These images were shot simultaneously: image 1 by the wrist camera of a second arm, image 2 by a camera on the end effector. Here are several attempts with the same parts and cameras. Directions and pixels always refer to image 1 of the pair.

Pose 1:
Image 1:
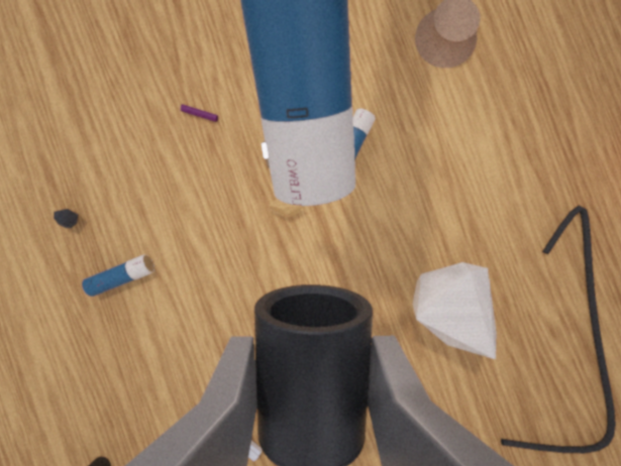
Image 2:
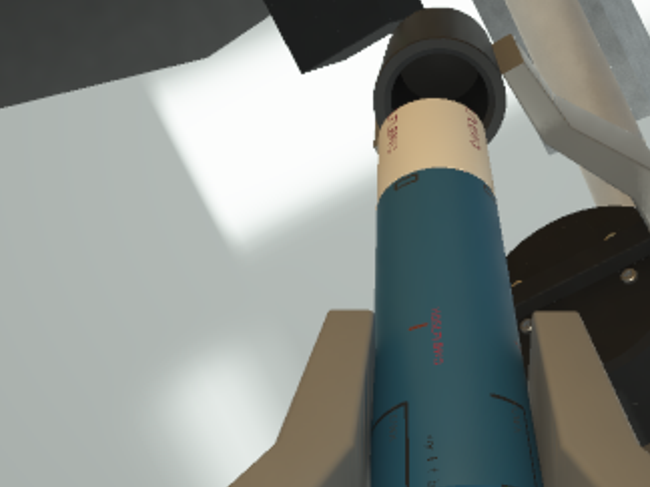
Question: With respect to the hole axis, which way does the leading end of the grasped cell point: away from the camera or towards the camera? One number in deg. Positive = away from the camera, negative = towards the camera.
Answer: 18.6

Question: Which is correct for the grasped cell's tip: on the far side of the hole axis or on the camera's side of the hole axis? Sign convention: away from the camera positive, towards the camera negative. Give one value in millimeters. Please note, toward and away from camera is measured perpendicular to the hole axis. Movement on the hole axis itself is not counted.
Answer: 3
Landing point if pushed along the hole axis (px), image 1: (312, 300)

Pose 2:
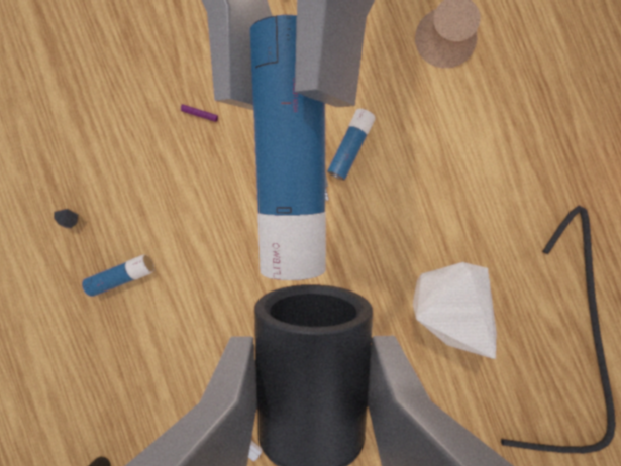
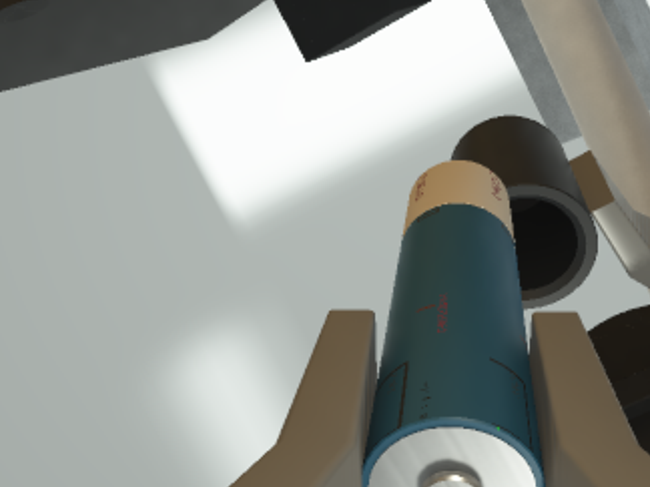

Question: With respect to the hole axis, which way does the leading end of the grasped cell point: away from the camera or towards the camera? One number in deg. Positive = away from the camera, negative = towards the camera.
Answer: -1.9

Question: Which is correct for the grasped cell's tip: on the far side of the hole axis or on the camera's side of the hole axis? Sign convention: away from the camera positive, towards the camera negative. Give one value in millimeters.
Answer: 18
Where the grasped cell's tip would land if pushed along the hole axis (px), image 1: (293, 281)

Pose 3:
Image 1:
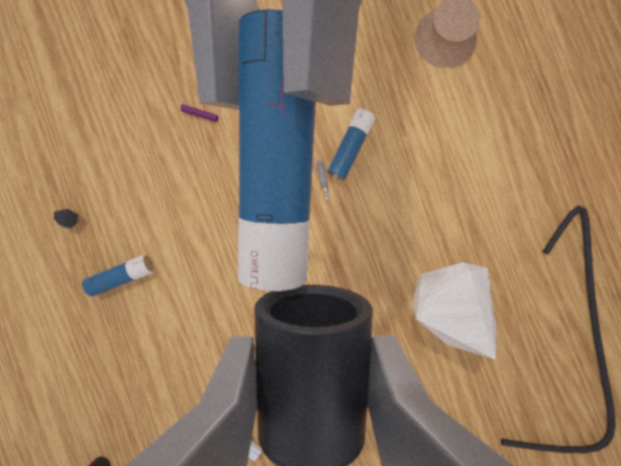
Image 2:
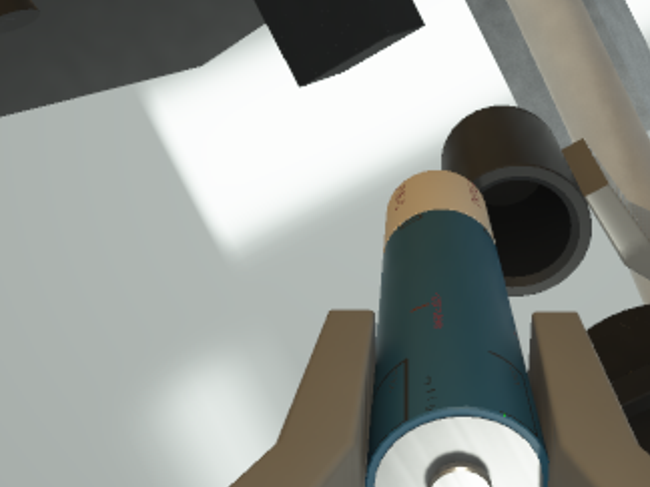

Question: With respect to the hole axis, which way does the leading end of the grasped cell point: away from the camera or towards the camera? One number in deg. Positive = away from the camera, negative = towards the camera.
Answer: -0.1

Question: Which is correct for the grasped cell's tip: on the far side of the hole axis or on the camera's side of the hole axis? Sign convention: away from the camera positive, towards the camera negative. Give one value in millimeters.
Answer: 14
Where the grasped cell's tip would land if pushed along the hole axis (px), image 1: (273, 286)

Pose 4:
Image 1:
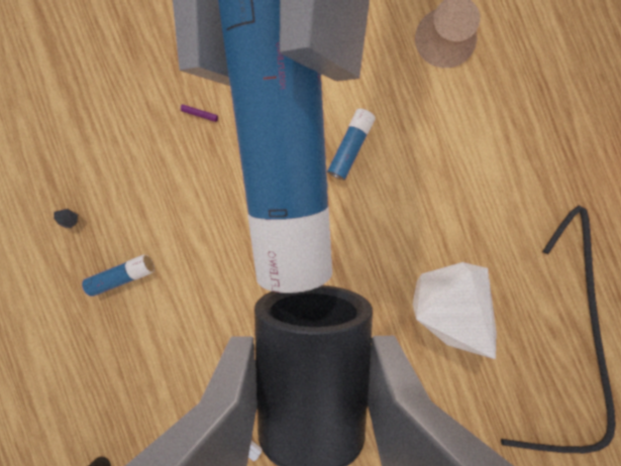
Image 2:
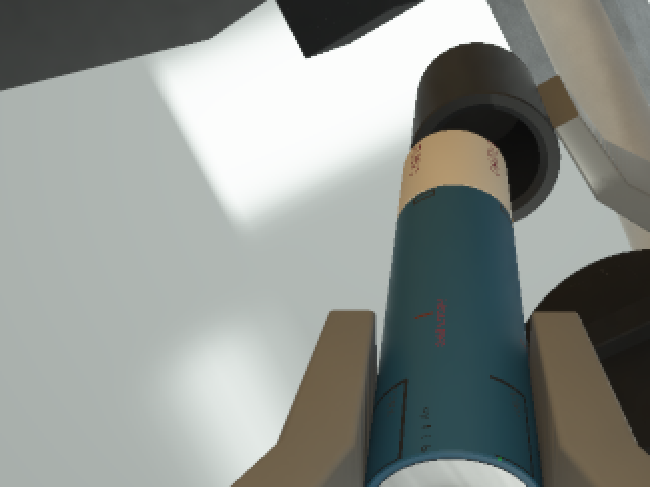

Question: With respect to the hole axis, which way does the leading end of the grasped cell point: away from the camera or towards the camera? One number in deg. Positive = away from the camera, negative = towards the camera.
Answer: 6.3

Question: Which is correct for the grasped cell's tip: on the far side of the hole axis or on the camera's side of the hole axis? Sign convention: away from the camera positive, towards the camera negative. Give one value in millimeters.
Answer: 4
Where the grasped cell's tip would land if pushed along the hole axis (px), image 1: (294, 298)
